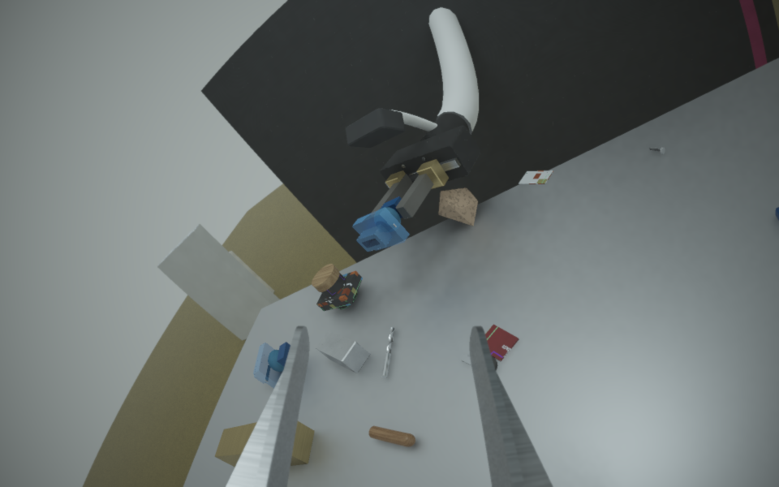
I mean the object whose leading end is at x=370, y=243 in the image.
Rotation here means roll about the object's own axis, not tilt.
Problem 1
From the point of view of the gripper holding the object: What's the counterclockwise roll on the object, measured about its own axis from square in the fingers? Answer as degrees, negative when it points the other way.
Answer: -6
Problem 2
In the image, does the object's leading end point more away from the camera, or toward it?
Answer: Toward
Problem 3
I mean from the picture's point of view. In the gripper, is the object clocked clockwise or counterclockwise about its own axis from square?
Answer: Counterclockwise
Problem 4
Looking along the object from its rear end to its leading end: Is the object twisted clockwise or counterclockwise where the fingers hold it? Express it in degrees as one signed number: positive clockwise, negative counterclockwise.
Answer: 6
